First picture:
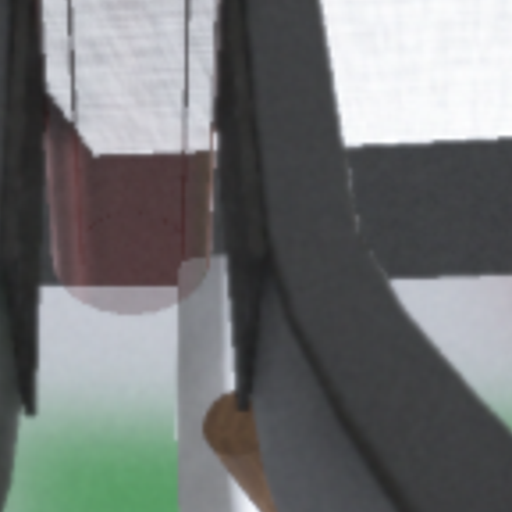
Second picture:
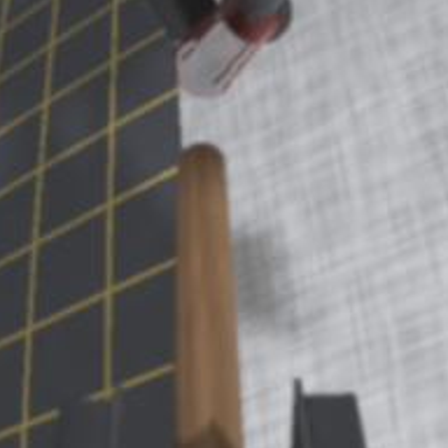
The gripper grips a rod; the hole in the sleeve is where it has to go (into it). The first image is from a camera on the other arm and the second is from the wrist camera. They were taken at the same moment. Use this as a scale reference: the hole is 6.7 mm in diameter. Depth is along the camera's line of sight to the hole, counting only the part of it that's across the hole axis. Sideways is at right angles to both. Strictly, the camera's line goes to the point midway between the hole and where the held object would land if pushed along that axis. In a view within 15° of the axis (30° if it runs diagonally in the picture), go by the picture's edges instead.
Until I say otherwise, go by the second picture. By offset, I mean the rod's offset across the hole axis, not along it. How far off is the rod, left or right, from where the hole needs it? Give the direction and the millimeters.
8 mm right

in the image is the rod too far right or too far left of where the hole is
too far right

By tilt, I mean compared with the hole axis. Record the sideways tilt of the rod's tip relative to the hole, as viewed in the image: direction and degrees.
Left, 16°

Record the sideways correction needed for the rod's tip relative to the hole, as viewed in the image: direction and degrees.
Right, 16°

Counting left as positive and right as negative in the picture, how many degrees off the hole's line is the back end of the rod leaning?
-16°

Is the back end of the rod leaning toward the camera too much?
Yes

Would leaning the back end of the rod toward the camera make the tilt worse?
Yes
